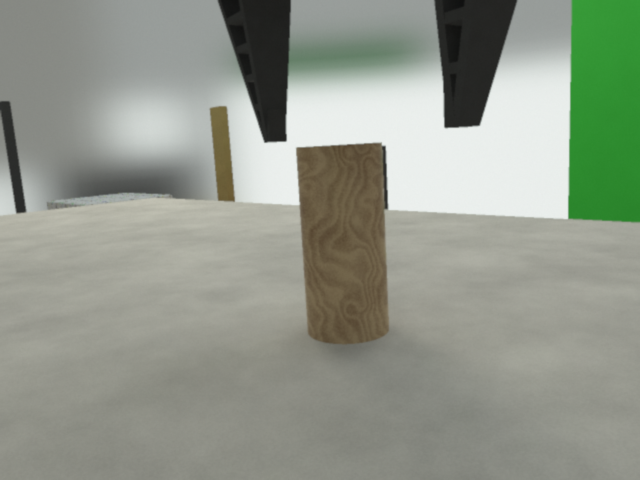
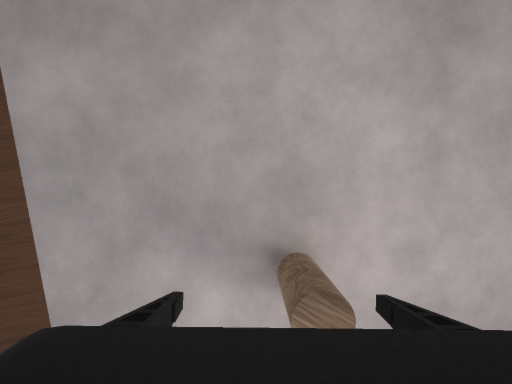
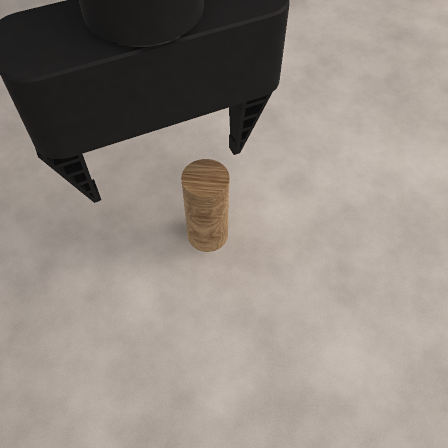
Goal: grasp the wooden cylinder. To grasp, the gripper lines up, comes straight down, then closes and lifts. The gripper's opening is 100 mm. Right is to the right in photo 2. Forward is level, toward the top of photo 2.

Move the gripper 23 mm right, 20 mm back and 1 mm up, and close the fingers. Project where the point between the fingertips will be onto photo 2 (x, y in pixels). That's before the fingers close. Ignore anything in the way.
(324, 340)

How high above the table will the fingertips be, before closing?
82 mm

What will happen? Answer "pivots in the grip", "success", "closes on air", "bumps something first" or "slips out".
closes on air
